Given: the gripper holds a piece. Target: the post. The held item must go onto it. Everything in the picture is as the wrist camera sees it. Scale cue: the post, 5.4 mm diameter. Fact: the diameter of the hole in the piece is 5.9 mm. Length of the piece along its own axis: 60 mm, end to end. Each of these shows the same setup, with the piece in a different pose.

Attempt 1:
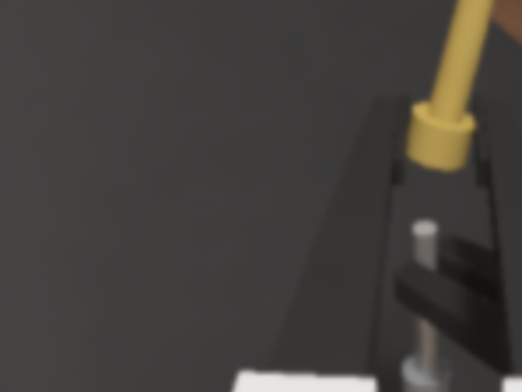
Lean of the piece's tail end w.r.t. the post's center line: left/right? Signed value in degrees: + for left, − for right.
-13.8

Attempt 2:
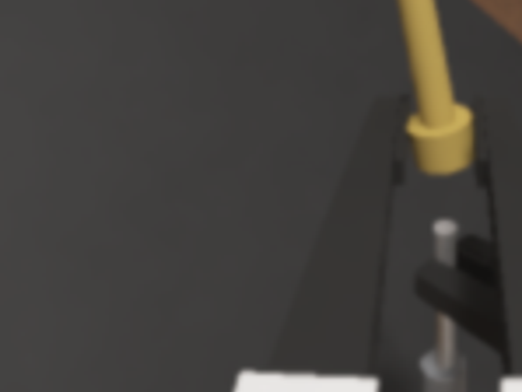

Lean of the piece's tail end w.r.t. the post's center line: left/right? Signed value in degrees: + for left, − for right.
10.0

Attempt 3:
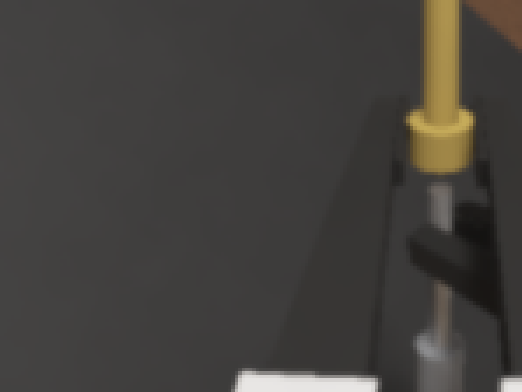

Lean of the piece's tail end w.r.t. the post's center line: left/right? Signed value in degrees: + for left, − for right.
0.0

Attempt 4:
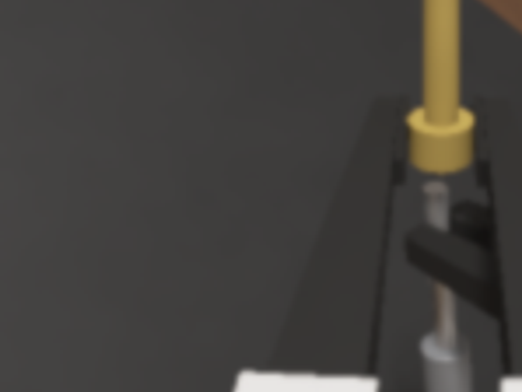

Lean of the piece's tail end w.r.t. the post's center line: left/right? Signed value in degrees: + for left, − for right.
-3.3

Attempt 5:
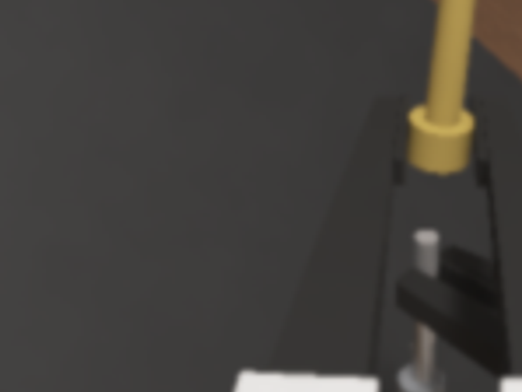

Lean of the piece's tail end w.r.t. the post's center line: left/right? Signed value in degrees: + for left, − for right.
-4.0

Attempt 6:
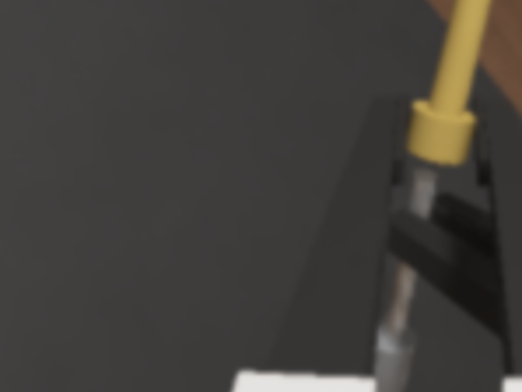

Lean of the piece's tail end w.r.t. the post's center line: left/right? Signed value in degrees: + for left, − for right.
-1.9

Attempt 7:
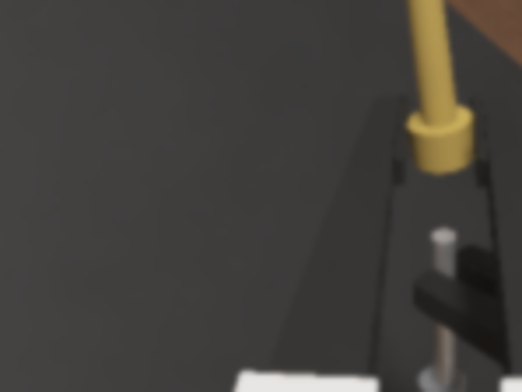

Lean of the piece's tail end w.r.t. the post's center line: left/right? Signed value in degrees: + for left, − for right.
6.7

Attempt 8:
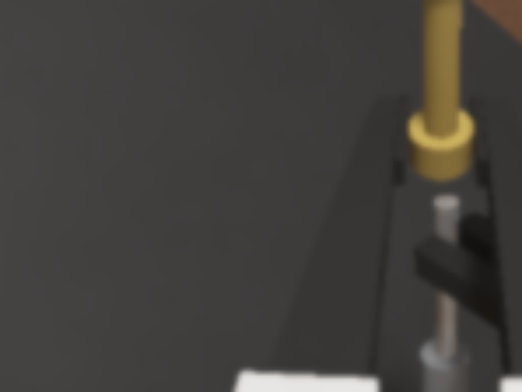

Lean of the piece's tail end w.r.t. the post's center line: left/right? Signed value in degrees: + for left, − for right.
-0.1
